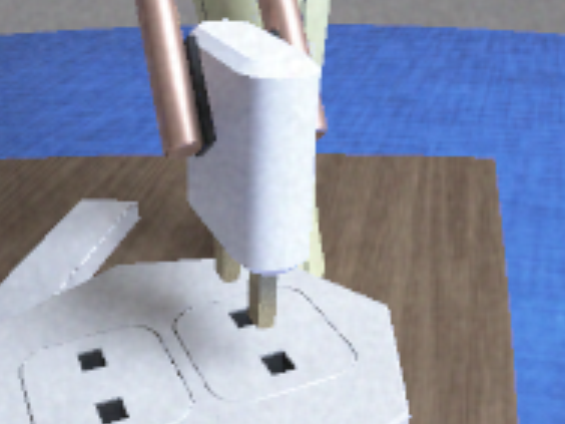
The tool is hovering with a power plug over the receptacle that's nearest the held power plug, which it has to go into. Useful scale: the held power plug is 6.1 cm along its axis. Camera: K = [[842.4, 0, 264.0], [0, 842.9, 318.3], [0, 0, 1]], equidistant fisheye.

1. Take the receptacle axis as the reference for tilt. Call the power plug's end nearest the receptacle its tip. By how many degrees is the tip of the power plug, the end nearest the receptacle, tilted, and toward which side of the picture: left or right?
6° to the left
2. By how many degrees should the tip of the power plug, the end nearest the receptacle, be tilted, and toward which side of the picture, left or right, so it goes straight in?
6° to the right
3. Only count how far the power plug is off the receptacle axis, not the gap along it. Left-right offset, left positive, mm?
3.0 mm
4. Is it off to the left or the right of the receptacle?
left
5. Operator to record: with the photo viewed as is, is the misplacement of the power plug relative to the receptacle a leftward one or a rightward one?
Leftward
